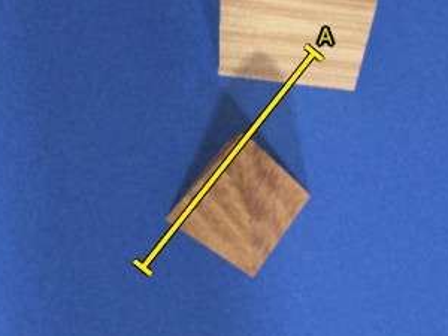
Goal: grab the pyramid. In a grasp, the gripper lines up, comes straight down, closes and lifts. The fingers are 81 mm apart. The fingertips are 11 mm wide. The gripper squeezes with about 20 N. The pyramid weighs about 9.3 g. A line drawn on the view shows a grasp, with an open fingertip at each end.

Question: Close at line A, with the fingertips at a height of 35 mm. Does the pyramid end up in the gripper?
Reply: Yes.
